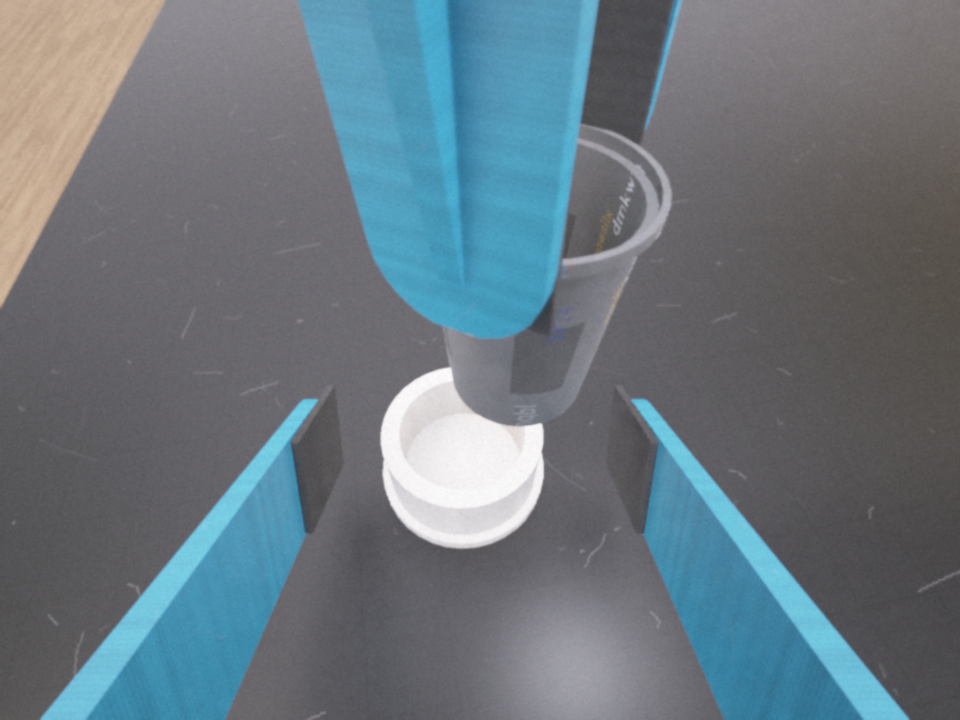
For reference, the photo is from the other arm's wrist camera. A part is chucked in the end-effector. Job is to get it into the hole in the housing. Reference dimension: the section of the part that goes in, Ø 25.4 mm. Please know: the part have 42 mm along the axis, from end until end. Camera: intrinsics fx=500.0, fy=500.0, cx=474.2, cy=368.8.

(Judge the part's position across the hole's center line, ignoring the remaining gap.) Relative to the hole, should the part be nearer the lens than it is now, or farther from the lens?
Farther

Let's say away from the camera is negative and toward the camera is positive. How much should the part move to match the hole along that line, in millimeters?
-2.7 mm

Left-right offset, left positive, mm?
-11.4 mm
